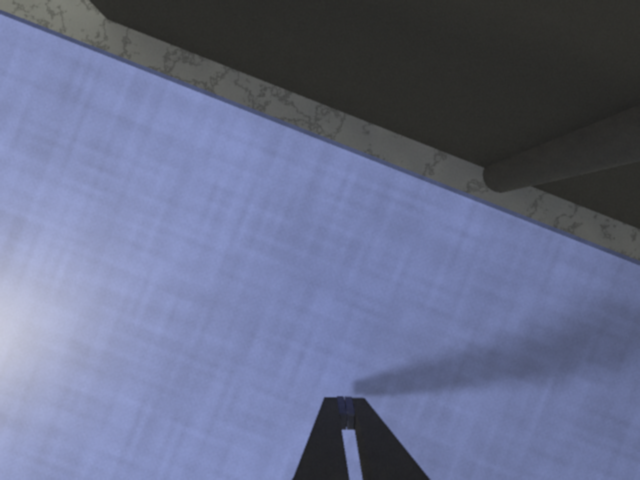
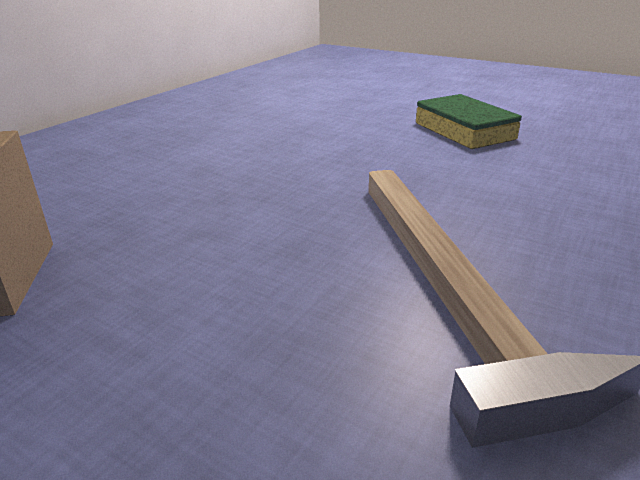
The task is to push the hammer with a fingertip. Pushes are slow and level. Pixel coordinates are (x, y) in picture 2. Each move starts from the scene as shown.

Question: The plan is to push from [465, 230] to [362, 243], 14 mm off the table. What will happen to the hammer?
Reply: It slides, and turns counterclockwise by about 25° (seen from above).

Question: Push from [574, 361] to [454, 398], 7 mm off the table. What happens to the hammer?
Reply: It slides, and turns clockwise by about 20° (seen from above).

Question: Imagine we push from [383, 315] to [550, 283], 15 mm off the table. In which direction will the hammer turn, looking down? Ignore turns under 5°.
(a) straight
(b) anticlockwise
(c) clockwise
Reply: c

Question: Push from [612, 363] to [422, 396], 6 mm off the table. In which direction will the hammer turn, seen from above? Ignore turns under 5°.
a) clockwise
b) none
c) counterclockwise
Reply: a

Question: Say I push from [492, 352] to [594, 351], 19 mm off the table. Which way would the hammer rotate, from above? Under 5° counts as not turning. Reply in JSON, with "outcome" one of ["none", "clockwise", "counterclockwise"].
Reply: {"outcome": "none"}

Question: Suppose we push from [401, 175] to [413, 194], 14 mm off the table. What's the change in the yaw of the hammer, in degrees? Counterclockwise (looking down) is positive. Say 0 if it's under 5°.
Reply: 0
